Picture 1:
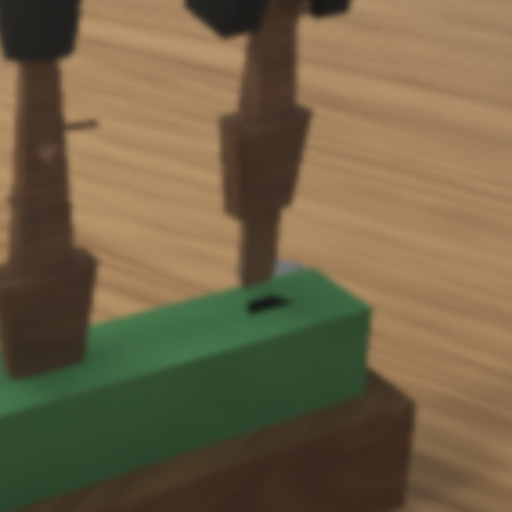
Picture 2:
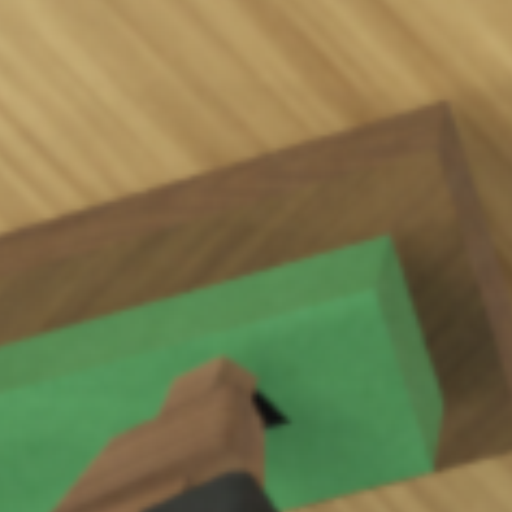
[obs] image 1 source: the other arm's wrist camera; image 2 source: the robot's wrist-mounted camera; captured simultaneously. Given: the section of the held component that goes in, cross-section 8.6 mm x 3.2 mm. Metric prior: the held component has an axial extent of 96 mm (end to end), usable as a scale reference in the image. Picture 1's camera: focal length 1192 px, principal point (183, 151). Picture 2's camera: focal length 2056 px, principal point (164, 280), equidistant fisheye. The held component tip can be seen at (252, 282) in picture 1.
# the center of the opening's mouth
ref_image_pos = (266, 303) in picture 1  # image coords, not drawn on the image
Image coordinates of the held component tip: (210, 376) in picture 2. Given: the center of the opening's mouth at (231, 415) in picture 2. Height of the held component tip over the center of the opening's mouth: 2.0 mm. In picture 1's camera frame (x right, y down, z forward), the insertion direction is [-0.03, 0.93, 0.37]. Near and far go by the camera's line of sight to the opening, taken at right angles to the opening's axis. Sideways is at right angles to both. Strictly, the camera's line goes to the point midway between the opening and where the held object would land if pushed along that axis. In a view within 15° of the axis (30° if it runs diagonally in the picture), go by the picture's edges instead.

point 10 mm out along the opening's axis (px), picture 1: (269, 253)
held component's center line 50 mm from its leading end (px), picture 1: (274, 17)
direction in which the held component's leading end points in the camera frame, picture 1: [-0.05, 0.92, 0.38]
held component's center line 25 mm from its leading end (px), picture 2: (165, 485)
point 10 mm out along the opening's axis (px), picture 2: (213, 455)
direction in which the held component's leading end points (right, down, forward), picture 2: [0.16, -0.30, 0.94]
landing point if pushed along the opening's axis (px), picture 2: (213, 368)
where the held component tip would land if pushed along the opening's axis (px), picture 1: (251, 292)
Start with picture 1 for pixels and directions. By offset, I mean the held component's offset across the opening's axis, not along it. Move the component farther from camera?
No
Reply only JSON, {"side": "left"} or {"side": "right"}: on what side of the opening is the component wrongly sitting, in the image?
{"side": "left"}
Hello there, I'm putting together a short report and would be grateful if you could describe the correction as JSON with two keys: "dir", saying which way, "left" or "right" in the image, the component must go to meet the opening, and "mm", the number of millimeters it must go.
{"dir": "right", "mm": 3}
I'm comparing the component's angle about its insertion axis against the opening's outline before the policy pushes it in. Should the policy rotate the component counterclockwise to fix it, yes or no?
No.
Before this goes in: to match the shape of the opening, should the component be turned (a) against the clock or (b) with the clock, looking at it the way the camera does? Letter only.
b
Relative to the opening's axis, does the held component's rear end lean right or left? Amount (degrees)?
right, 1.4 deg
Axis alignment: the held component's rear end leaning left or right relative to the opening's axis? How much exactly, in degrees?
right, 1.4 deg
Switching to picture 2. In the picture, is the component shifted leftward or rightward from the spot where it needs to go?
It's shifted leftward.
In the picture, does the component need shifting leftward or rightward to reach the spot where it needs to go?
It needs shifting rightward.
